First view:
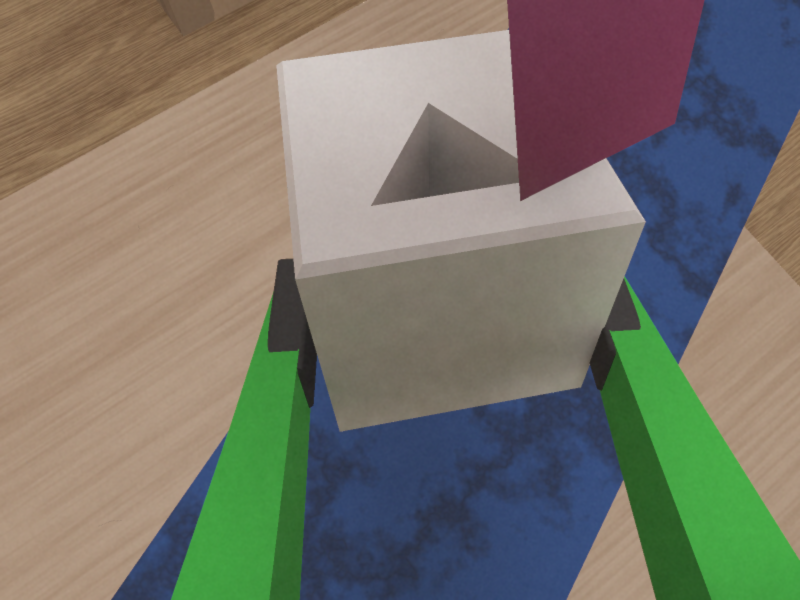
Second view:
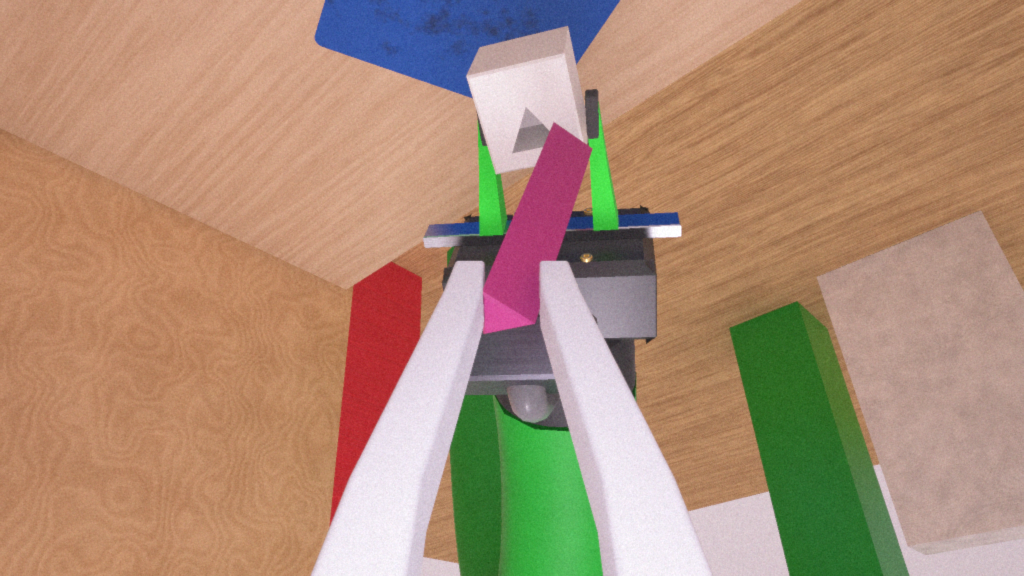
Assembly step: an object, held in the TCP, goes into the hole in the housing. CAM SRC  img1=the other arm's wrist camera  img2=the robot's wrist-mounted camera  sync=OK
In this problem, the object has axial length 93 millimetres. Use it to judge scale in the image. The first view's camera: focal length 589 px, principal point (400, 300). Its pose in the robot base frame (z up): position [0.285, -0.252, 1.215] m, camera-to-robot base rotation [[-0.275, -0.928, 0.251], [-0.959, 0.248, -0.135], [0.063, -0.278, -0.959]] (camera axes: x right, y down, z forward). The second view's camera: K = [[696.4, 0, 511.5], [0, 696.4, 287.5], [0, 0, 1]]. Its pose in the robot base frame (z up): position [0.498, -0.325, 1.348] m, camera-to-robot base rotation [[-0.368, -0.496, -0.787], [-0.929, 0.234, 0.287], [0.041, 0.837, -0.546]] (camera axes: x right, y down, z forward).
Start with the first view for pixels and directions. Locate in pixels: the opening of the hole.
(448, 159)

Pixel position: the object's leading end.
(569, 138)

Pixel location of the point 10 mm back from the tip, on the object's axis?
(572, 59)

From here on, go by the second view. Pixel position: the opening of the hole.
(533, 134)

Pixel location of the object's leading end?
(566, 143)

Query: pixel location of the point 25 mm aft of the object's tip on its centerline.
(551, 181)

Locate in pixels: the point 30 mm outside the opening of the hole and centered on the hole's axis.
(526, 169)

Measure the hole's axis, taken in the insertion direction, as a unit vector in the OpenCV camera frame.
[0.10, -0.58, 0.81]

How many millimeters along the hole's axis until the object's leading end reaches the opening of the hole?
3.9 mm

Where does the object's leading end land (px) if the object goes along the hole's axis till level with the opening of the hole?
(566, 138)

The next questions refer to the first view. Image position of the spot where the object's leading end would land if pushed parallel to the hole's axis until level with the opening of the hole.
(563, 167)

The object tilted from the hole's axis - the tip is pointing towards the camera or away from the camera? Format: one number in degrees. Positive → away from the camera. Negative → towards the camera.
9

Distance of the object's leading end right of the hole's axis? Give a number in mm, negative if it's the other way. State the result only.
12.8

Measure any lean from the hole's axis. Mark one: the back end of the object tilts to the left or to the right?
left

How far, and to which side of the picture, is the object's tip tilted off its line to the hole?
8° to the right

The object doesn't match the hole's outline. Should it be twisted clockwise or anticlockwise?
clockwise
